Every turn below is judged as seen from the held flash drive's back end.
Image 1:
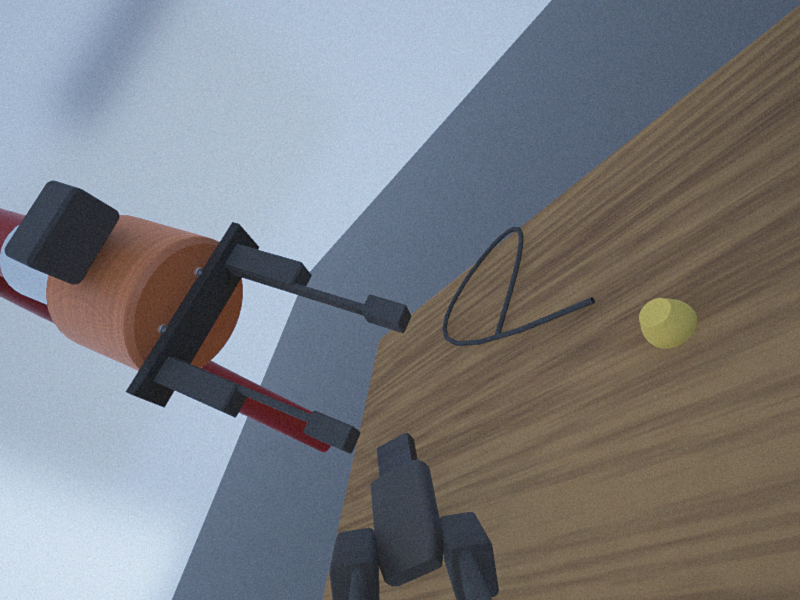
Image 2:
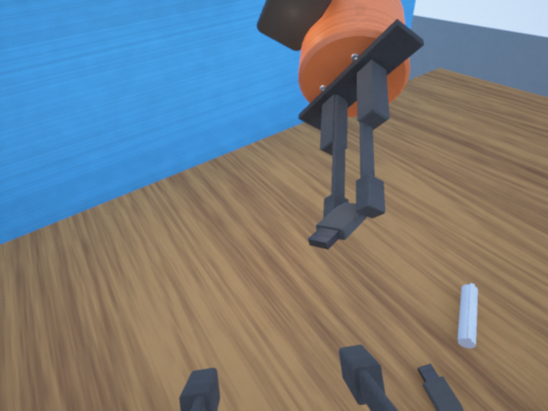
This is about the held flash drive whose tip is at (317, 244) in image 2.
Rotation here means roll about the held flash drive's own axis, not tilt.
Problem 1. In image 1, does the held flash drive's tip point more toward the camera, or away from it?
Away
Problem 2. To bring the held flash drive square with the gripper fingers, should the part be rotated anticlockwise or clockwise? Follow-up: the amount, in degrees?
29° clockwise
